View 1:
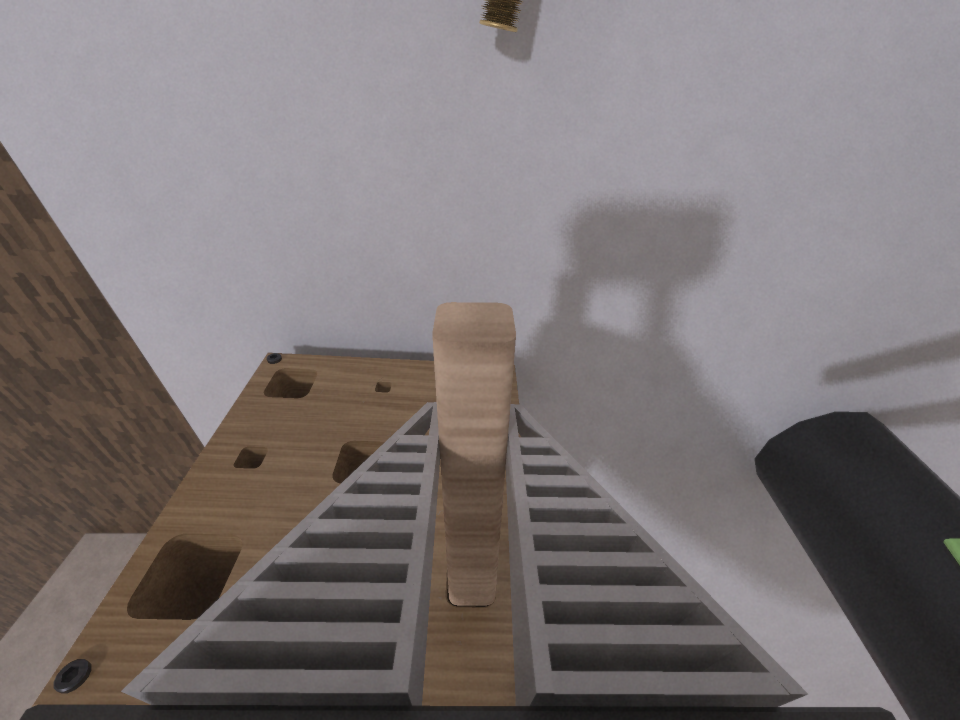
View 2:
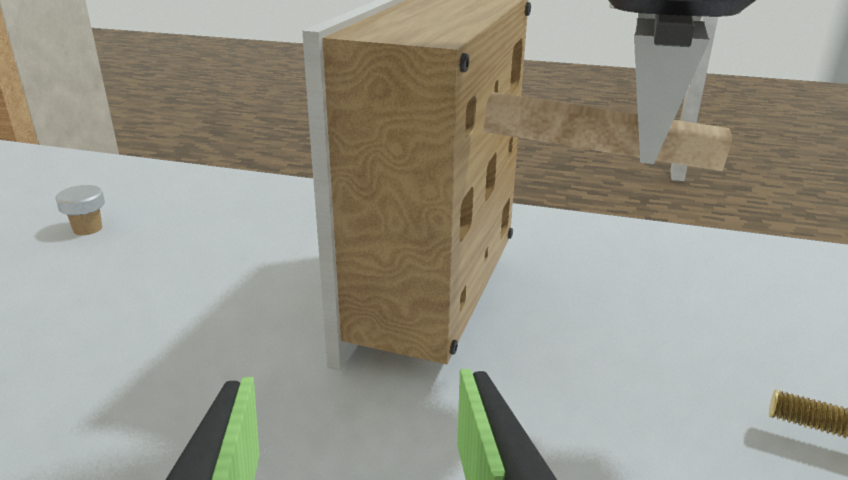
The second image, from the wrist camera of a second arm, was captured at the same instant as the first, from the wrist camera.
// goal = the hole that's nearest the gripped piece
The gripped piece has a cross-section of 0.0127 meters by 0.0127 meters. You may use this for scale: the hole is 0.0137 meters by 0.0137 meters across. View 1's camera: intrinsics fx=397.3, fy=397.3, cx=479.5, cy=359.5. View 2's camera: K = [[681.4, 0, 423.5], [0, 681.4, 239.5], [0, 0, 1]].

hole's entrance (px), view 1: [470, 580]
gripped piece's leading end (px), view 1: [472, 580]
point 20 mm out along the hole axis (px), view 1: [474, 548]
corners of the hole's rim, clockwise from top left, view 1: [449, 556], [493, 557], [494, 606], [446, 605]
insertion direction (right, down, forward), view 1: [-0.07, 0.77, 0.63]
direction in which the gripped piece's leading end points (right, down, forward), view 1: [-0.02, 0.82, 0.58]
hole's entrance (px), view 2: [470, 117]
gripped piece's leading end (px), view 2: [488, 111]
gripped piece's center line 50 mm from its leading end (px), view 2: [625, 133]
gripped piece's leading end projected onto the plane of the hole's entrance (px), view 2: [471, 109]
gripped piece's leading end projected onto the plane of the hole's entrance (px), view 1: [470, 590]
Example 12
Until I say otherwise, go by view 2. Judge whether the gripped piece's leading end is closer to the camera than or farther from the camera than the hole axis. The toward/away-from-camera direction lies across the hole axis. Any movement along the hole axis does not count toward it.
closer
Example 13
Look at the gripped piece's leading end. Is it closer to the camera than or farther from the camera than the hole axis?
closer
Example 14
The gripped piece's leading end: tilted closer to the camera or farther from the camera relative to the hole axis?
closer
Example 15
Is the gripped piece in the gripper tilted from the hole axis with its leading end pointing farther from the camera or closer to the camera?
closer
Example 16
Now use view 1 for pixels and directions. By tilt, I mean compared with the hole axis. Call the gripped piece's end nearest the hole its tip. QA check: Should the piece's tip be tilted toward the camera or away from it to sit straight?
The tip should be tilted 3.3° away from the camera.
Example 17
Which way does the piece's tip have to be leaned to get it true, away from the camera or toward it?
Away
